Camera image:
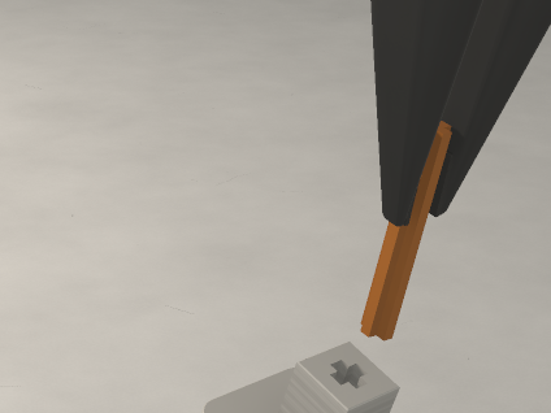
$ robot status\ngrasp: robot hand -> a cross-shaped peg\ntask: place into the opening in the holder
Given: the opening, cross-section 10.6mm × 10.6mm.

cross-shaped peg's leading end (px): [376, 331]
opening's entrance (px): [348, 374]
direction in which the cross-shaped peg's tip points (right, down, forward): [-0.19, 0.88, 0.43]
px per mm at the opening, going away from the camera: 2.3
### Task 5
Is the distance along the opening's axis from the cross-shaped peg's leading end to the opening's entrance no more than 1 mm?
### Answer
no
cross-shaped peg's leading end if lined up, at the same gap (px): [357, 351]
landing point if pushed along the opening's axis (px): [367, 353]
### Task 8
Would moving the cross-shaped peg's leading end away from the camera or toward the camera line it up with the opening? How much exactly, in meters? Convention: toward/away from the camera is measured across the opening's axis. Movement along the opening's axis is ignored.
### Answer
toward, 0.012 m
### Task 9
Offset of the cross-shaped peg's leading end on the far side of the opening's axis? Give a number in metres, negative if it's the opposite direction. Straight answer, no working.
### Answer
0.012
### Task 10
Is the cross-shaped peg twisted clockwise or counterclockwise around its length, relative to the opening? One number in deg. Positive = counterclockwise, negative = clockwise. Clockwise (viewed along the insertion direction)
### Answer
-3
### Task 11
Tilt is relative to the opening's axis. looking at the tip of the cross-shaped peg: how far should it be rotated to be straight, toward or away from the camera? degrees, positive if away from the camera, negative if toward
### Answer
+7°
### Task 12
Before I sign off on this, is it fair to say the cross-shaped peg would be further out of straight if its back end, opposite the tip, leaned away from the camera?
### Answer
Yes
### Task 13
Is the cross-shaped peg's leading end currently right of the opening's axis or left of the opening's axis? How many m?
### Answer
right, 0.003 m
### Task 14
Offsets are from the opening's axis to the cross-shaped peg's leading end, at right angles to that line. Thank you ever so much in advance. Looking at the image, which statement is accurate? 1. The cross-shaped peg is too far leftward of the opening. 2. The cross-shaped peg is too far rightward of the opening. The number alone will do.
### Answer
2
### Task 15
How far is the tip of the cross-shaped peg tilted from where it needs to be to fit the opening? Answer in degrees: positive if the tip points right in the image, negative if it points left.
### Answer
+5°
